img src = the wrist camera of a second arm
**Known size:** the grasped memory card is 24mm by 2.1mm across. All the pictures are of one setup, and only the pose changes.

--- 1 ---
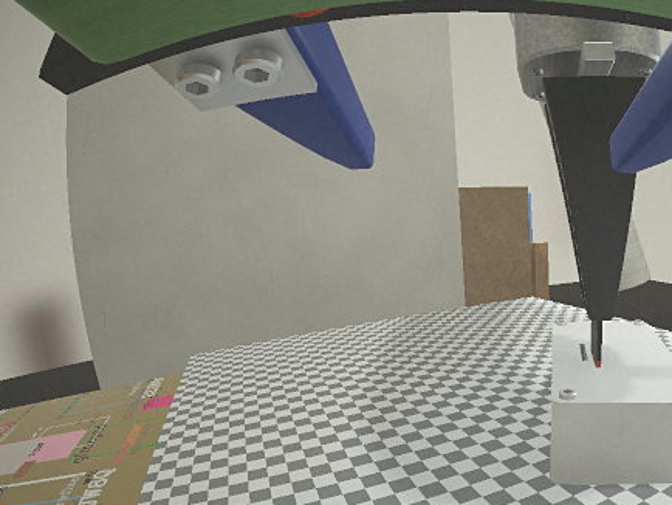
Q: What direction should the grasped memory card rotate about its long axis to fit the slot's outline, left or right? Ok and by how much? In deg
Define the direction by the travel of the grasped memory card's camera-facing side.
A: Left, 0.6°

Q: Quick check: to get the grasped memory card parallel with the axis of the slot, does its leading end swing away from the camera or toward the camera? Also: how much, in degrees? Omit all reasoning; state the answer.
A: Away, 0.5°

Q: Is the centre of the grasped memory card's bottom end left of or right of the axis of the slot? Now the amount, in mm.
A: Right, 5 mm

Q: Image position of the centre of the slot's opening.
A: [583, 351]

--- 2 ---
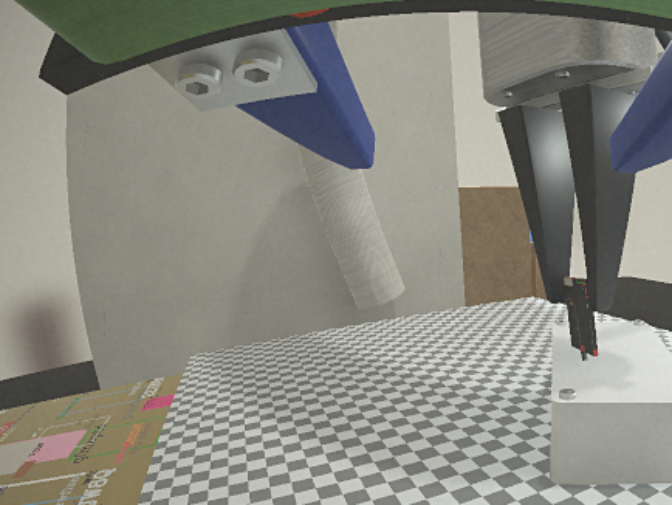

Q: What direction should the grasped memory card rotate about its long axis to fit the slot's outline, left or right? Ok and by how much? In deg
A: Left, 20.9°

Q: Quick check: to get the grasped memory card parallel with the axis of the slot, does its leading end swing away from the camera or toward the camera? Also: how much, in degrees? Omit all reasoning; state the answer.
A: Away, 2.1°

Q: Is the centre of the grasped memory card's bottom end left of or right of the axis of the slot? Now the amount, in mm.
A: 0 mm

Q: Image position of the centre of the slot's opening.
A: [583, 351]

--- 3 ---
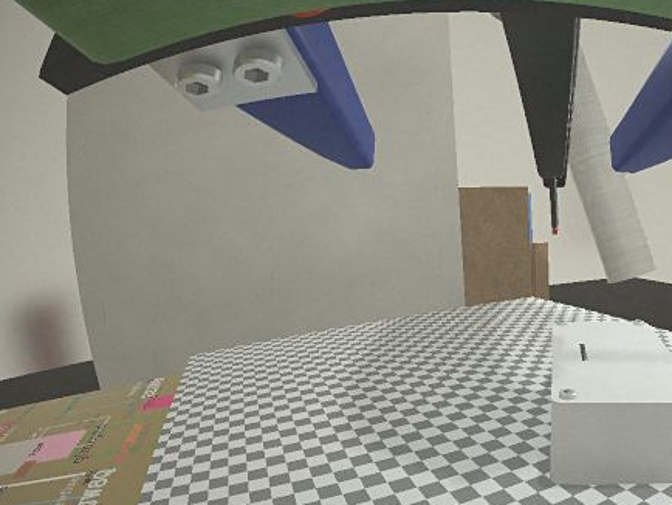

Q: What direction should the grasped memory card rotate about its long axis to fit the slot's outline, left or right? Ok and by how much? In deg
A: Right, 2.8°

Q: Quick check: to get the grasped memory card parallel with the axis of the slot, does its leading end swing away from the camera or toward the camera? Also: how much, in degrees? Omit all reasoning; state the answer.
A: Toward, 8.1°

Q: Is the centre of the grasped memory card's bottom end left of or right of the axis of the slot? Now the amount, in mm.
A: Left, 12 mm

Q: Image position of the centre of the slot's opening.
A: [583, 351]

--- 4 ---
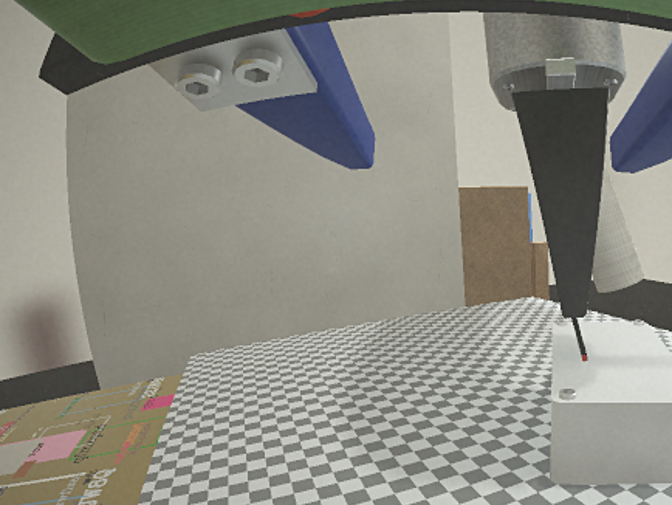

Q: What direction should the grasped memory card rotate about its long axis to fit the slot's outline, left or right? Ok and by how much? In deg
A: 0.0°

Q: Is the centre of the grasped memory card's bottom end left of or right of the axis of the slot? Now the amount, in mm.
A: 0 mm

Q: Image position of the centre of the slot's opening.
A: [583, 351]

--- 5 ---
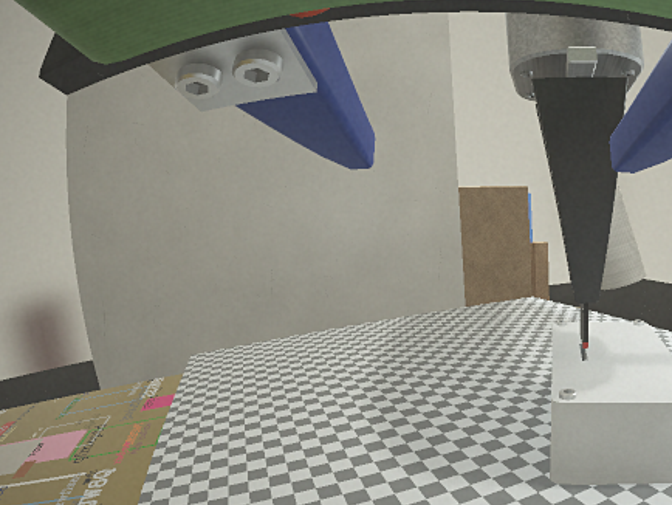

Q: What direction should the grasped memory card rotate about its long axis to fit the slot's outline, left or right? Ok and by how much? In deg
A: 0.0°

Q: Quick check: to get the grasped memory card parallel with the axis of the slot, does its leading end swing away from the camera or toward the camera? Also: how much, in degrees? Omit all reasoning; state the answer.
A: 0.0°

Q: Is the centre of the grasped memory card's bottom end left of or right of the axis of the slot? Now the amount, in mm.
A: 0 mm

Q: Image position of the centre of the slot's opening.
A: [583, 351]

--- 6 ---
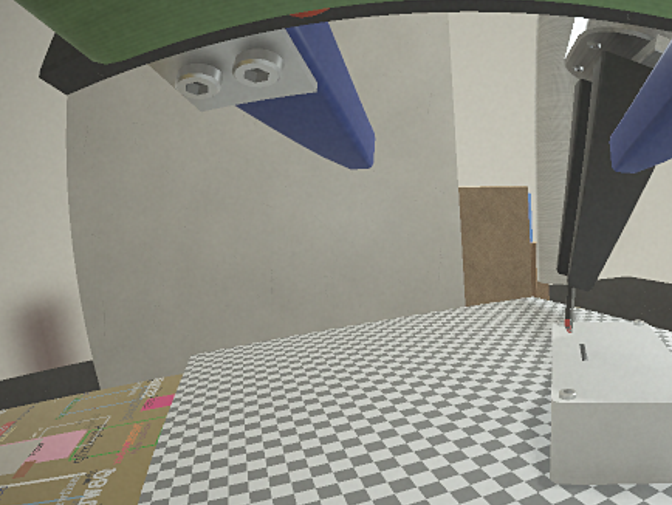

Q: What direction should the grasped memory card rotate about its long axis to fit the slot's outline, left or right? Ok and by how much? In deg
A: Right, 5.5°

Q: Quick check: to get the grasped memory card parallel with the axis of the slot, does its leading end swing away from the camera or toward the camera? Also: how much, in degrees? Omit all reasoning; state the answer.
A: Away, 20.4°

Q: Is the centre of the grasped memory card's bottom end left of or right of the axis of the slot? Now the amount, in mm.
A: Left, 7 mm

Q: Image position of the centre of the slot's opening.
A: [583, 351]

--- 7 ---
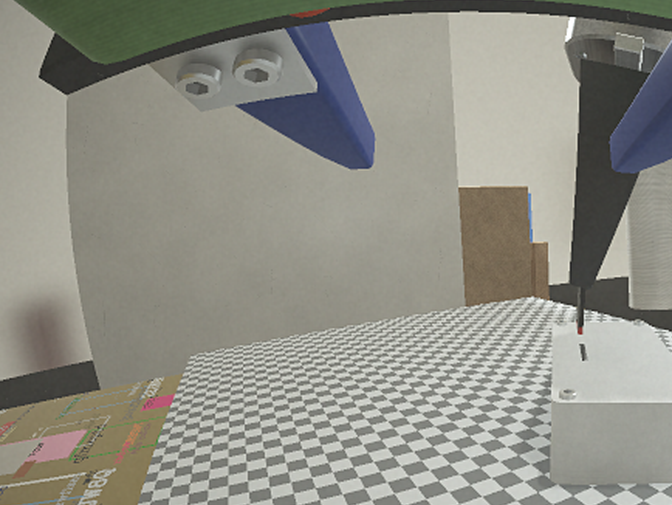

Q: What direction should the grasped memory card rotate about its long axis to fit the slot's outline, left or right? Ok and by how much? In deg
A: Right, 1.4°

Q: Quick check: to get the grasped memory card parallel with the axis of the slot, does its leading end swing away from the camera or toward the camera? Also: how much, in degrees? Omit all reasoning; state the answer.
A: Away, 1.1°

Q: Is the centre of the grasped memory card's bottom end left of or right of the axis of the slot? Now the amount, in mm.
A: Left, 2 mm

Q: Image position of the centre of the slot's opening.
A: [583, 351]

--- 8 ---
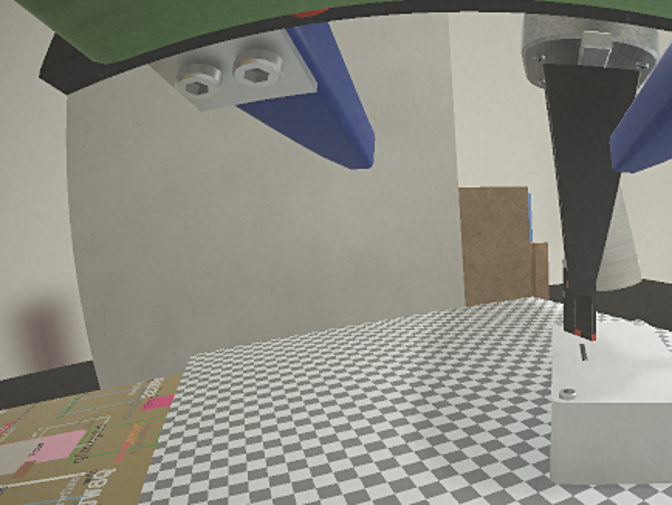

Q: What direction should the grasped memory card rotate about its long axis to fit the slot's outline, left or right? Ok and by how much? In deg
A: Left, 26.9°

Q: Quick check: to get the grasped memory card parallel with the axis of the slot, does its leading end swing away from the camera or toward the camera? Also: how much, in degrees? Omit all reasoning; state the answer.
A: Away, 3.0°

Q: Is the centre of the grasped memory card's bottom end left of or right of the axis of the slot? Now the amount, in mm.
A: Left, 2 mm

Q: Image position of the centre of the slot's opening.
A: [583, 351]
